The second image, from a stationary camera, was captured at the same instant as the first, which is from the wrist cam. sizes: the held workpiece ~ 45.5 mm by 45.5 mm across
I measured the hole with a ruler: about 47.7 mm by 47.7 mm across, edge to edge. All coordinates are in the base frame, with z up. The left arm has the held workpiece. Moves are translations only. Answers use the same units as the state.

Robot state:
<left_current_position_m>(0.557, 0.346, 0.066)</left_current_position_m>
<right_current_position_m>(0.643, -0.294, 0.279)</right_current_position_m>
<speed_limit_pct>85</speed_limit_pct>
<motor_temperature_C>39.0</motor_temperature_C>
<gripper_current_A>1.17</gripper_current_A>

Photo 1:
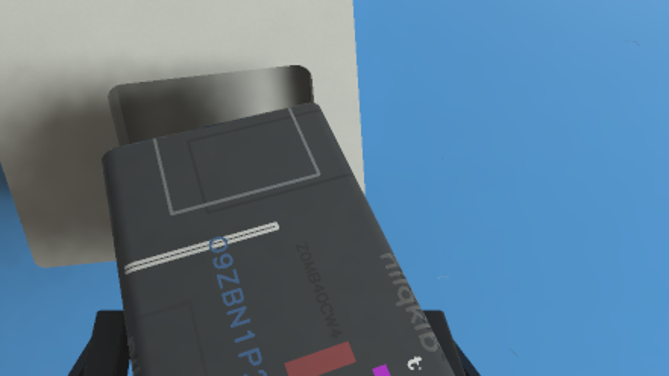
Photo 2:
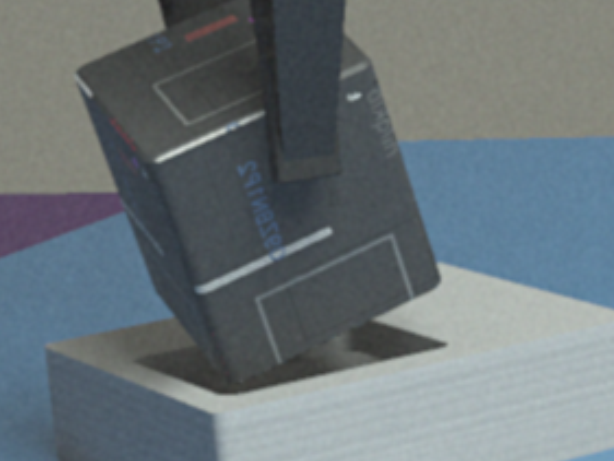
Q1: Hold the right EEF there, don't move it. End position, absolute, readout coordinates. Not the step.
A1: (0.643, -0.294, 0.279)
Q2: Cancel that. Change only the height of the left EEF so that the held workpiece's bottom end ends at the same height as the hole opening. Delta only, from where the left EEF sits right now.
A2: (0.000, 0.000, -0.012)
